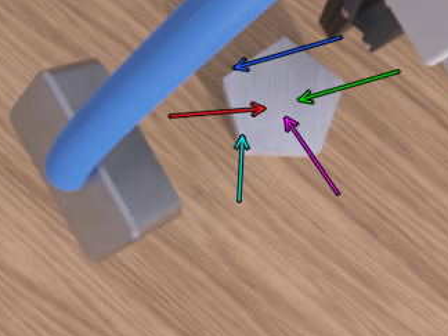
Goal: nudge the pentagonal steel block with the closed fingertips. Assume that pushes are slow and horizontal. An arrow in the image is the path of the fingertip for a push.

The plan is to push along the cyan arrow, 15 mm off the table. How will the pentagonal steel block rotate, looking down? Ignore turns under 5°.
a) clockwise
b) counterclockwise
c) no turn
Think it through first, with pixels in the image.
The push goes from [239, 201] to [242, 136].
In the image, it goes mostly up.
The center of mass is at [279, 105].
The push's line passes left of the center of mass.
Pushing up, left of the center of mass, turns it clockwise.
Answer: a
